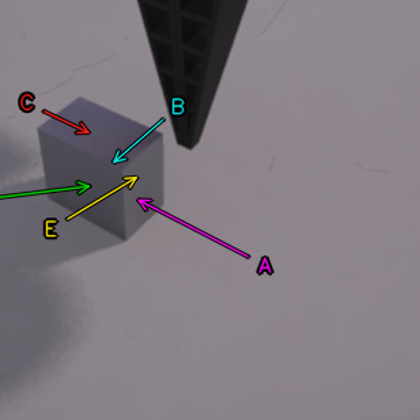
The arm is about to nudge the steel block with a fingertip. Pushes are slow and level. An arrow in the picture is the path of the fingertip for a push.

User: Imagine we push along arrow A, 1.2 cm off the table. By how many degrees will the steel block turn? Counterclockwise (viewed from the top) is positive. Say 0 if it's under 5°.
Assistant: 0
